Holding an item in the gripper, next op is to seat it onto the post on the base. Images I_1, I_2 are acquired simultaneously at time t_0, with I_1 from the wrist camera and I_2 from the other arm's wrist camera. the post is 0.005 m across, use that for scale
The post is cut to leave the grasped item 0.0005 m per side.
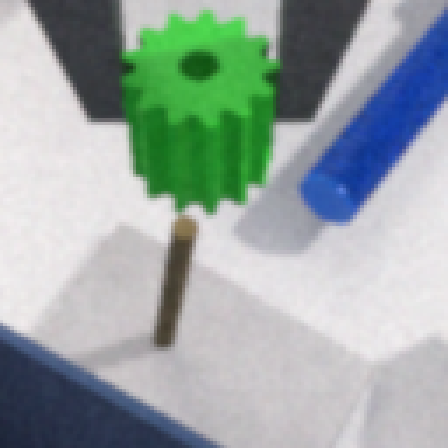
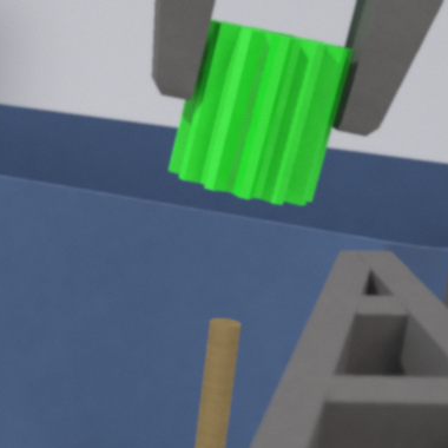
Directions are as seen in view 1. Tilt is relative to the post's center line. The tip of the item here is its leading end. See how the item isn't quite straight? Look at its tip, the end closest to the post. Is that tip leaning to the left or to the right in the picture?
Right

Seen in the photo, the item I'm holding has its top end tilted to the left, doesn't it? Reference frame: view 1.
Yes

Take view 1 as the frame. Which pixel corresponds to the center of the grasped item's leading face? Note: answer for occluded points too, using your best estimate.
(201,158)

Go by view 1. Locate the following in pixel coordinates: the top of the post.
(185,226)

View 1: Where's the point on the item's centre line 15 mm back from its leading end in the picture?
(200,101)

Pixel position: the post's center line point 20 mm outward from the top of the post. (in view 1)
(197,167)

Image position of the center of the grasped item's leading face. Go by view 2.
(239,184)

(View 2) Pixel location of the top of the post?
(225,322)

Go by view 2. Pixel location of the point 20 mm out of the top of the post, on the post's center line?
(240,202)

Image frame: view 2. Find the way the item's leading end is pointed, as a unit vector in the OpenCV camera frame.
[-0.19, 0.94, 0.29]

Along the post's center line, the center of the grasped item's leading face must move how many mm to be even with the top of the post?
23.0 mm

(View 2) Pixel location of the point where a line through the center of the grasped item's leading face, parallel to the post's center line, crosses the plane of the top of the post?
(222,322)

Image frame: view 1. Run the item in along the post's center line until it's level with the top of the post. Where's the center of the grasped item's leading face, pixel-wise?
(188,227)

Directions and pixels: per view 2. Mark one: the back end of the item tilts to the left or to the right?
right

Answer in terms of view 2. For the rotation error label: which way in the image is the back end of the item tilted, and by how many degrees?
Right, 7°

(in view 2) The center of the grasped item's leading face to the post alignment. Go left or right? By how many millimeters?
Right, 0.5 mm
